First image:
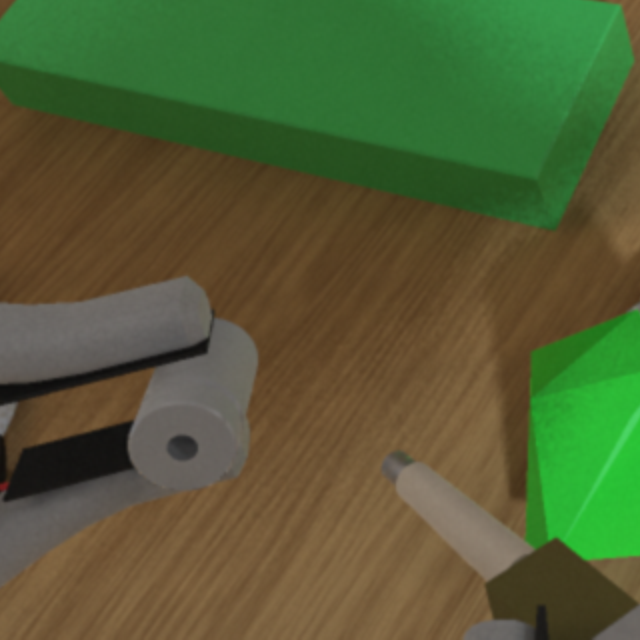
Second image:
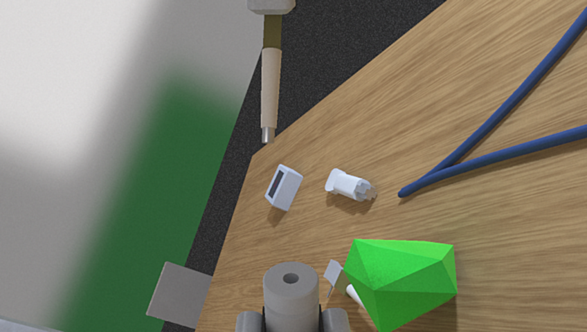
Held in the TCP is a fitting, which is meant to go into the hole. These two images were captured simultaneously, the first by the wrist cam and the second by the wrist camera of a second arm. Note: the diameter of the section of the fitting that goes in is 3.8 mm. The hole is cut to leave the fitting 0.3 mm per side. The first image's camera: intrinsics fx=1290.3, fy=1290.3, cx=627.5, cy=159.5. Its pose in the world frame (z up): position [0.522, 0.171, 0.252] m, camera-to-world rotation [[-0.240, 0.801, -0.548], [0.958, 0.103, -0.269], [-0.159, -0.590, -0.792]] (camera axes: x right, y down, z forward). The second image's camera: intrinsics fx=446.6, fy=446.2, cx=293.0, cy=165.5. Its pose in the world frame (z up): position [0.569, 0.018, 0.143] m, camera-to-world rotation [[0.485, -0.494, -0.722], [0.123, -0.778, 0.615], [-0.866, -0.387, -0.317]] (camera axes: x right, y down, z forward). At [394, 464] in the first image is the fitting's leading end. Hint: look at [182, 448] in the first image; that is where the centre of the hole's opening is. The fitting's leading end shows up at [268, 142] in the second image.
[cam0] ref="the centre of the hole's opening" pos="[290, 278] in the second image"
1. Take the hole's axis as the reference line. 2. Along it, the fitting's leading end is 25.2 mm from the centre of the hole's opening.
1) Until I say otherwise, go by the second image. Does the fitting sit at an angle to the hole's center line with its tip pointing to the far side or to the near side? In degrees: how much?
Near side, 30°
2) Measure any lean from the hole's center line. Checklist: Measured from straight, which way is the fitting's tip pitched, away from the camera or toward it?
The tip is pitched 30° toward the camera.
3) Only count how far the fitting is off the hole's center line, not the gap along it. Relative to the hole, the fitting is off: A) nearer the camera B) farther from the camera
B
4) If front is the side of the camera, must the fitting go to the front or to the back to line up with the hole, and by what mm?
To the front, 32.1 mm.
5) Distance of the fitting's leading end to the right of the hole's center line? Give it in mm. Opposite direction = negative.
-4.7
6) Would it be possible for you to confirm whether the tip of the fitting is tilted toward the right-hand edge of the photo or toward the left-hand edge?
It is tilted toward the left-hand edge.
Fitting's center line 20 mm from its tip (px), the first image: [482, 541]
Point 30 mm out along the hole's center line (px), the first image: [139, 586]
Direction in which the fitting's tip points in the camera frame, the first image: [-0.63, -0.26, 0.74]
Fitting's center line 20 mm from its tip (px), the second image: [270, 77]
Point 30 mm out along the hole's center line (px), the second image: [287, 176]
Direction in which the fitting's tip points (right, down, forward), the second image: [-0.04, 1.00, -0.07]
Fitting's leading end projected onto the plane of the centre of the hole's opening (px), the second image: [271, 213]
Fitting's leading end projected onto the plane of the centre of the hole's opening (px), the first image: [397, 363]
